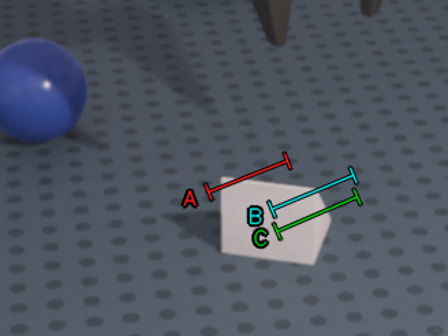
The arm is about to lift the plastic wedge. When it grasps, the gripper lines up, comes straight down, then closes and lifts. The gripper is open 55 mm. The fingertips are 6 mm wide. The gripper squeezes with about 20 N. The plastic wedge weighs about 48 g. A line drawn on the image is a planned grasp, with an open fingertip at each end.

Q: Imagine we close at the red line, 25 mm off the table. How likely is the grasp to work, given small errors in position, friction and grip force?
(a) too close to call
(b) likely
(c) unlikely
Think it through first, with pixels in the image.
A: Open fingertips: [208, 192] and [287, 160]
Way in: clear.
Between the pads: nothing. They close 4 mm to the side of it.
Answer: c
